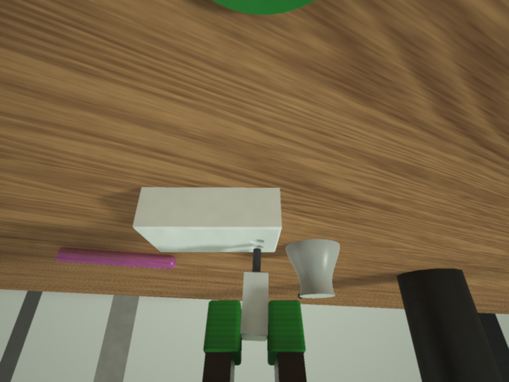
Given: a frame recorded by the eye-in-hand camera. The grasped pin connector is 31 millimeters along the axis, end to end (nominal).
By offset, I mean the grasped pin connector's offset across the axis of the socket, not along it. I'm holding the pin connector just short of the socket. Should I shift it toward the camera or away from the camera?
I should shift it toward the camera.

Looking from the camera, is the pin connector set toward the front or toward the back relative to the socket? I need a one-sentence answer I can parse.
It is set toward the back.

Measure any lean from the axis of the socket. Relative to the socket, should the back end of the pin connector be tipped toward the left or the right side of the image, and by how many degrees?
Toward the right side, 2.4 degrees

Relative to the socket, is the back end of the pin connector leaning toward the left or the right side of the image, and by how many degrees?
Toward the left side, 2.4 degrees

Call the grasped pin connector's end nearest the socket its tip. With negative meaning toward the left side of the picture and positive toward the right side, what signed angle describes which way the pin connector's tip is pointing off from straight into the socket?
+2.4°

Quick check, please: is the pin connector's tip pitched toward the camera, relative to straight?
No

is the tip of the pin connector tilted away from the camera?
yes

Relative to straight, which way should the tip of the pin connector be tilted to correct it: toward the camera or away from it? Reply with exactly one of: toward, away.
toward
